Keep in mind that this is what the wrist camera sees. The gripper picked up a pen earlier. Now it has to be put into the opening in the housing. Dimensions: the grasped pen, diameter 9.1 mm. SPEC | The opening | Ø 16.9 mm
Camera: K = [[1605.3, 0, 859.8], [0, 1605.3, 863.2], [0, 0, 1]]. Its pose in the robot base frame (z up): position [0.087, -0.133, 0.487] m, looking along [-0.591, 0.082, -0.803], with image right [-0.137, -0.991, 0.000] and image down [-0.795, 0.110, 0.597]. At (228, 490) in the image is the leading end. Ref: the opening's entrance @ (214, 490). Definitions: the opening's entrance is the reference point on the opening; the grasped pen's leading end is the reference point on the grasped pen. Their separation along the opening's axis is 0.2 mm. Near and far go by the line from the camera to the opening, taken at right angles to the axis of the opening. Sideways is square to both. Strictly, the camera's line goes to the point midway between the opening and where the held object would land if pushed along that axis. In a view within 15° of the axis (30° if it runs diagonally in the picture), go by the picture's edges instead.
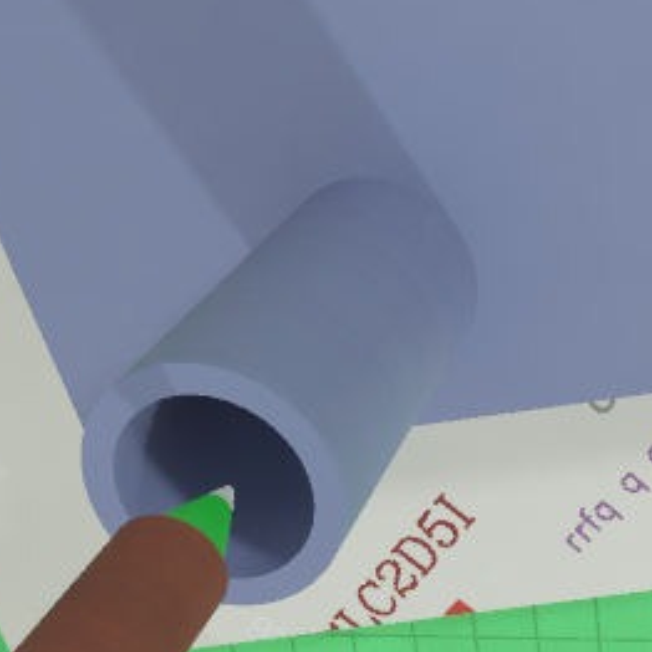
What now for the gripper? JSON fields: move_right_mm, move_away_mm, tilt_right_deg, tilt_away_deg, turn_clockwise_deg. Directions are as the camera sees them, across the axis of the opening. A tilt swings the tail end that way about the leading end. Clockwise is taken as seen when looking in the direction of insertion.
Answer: {"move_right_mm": -0.9, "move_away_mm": 0.9, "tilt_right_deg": 0, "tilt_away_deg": 0, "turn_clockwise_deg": 0}
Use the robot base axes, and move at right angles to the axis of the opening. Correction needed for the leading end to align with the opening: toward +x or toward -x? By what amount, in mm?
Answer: 0.2 mm +x
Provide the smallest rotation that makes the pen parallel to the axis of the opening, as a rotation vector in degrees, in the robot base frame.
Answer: [0, 0, 0]
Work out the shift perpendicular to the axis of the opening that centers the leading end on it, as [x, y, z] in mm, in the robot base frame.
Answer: [0.2, 1.3, 0.0]
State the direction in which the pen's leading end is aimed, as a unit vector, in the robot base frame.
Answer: [0.00, 0.00, -1.00]
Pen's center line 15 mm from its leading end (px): (168, 568)
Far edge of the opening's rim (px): (164, 554)
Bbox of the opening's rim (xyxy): [113, 394, 314, 579]
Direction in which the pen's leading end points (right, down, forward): [0.00, -0.60, 0.80]
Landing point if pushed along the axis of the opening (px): (229, 490)
